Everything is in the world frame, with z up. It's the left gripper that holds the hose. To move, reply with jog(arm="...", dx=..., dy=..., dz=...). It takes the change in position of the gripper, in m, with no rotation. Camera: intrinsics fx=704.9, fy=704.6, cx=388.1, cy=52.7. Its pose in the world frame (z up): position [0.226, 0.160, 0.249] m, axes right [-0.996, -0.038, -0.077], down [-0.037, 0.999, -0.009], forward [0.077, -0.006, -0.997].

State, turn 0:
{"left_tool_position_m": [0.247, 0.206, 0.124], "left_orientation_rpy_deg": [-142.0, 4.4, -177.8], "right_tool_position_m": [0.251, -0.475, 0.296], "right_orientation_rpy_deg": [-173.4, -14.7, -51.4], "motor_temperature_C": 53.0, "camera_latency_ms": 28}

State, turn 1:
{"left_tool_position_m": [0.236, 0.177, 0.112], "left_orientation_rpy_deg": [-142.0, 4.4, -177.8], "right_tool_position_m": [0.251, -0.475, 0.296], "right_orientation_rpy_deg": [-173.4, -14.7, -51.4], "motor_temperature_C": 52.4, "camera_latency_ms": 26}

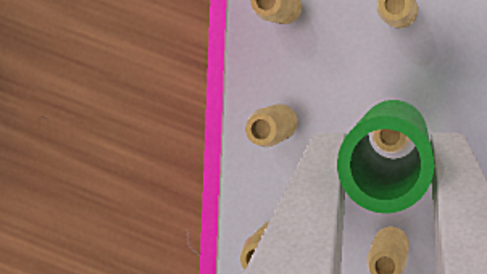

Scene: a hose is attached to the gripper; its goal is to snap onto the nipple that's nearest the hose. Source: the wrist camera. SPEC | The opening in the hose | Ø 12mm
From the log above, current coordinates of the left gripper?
[0.236, 0.177, 0.112]

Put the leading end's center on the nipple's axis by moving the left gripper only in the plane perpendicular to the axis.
jog(arm="left", dx=0.003, dy=0.003, dz=0.000)

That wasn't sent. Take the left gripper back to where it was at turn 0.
jog(arm="left", dx=0.011, dy=0.029, dz=0.012)

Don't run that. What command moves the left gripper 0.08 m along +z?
jog(arm="left", dx=0.000, dy=0.000, dz=0.080)

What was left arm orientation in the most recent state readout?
[-142.0, 4.4, -177.8]
